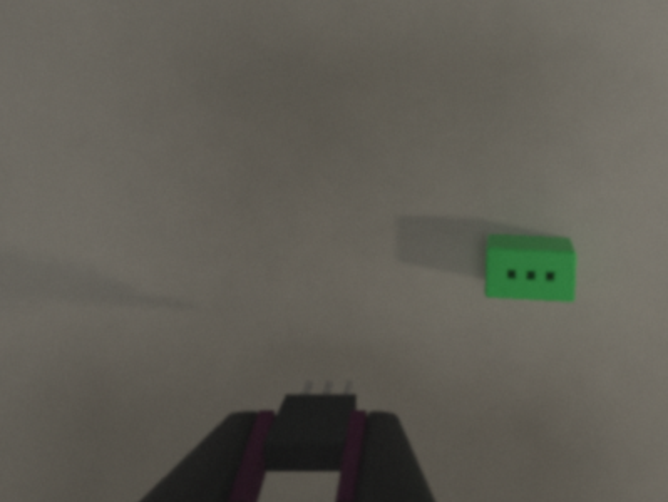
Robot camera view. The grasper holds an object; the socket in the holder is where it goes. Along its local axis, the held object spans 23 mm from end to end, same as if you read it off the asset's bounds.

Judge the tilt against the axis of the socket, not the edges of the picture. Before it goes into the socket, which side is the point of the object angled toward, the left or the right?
It's angled toward the left.

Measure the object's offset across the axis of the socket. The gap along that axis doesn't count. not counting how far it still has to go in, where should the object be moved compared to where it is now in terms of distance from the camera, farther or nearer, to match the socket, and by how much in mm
nearer, 25.8 mm

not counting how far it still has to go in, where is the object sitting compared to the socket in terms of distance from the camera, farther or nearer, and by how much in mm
farther, 25.8 mm

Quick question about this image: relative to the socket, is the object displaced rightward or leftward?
It's displaced leftward.

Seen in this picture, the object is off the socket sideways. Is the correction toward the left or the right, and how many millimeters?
Toward the right, 29.3 mm

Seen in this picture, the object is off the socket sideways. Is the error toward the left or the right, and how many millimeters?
Toward the left, 29.3 mm
